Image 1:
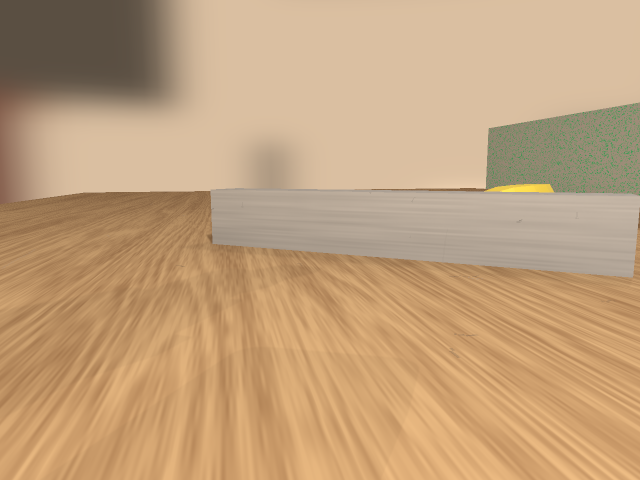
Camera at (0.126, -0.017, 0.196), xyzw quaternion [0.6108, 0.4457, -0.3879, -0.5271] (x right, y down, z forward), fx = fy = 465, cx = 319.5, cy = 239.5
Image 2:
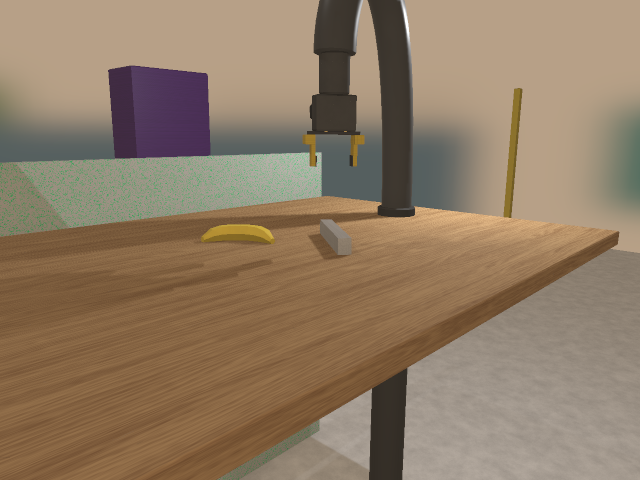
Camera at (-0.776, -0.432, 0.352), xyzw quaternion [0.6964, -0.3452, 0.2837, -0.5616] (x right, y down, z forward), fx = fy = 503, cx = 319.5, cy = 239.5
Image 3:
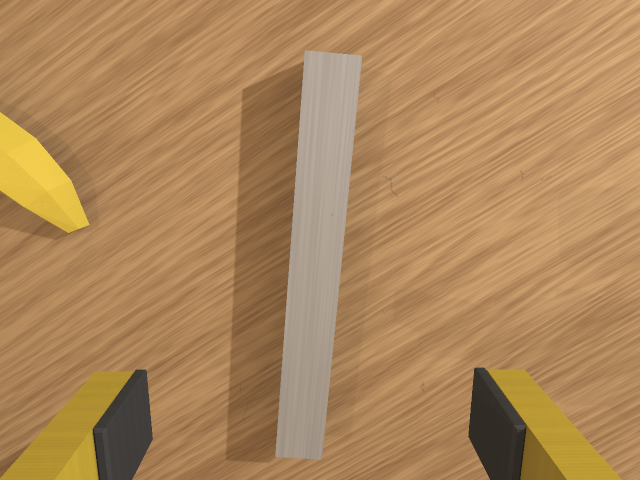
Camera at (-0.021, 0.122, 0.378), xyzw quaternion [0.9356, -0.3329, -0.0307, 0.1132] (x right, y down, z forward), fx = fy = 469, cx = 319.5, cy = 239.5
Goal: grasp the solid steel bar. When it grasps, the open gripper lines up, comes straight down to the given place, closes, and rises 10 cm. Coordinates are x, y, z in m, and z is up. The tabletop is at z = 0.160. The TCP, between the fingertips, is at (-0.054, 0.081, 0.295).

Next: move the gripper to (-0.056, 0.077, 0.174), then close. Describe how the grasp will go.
It's held firmly, and lifts cleanly.

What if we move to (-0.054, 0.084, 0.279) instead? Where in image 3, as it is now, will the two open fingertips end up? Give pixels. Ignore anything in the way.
(166, 356) and (441, 354)

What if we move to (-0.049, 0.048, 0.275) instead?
(288, 435) and (536, 433)

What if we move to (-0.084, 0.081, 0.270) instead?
(99, 413) and (345, 411)

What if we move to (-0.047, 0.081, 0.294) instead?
(179, 379) and (498, 377)

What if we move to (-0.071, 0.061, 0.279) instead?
(181, 460) and (440, 458)

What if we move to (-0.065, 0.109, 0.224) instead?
(139, 243) and (326, 243)
